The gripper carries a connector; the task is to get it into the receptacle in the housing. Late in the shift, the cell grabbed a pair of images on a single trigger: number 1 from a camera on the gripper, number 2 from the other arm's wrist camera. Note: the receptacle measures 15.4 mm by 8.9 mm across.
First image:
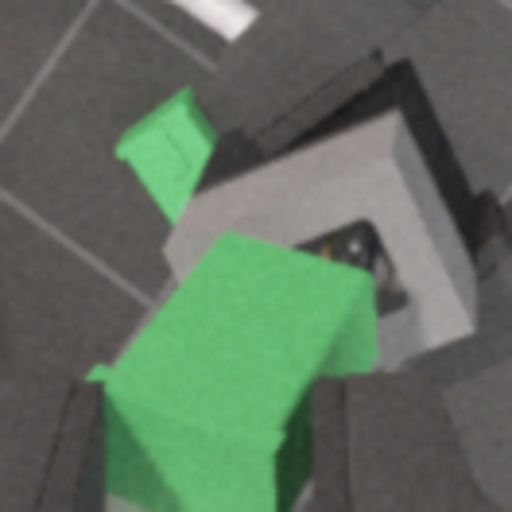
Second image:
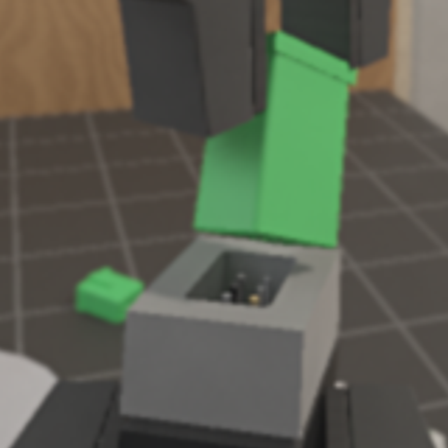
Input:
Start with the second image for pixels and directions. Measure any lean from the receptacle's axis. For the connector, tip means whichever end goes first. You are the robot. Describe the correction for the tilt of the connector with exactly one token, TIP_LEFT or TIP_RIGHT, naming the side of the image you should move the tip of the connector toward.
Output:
TIP_RIGHT
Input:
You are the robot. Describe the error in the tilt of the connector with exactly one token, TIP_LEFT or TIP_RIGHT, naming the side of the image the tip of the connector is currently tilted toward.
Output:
TIP_LEFT
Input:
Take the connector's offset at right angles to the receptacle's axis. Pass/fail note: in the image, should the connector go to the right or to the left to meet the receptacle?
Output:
To the left
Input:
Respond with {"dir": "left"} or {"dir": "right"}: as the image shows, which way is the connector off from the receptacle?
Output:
{"dir": "right"}
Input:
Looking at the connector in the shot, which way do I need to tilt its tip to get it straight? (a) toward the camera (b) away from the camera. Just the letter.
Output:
b
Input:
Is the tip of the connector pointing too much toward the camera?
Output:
Yes
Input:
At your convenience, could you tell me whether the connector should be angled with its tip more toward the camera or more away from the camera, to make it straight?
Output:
Away
